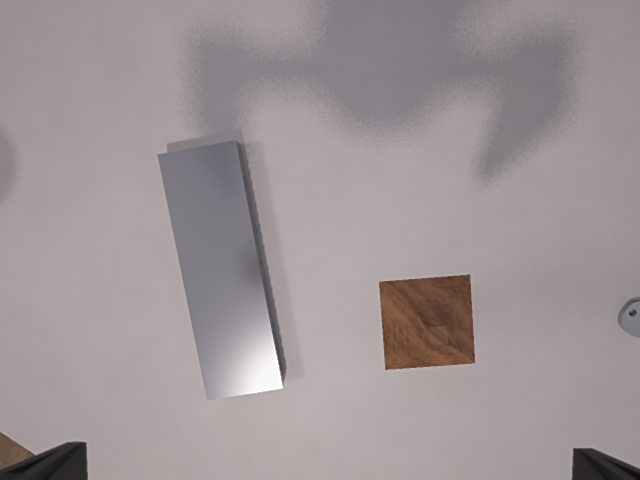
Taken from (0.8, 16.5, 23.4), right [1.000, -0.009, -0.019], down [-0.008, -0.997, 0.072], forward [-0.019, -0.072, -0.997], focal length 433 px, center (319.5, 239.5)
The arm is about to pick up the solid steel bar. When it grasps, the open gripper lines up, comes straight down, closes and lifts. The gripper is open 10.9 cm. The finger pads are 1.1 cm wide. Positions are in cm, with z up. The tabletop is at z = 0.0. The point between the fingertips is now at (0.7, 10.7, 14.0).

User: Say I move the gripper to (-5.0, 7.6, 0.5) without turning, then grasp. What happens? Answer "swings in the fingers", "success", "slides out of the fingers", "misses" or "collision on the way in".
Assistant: swings in the fingers

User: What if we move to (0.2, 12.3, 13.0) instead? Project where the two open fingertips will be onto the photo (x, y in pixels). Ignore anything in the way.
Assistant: (88, 378) and (529, 382)

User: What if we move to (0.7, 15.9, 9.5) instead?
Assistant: (157, 226) and (497, 227)

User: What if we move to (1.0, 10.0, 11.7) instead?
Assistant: (145, 439) and (536, 444)
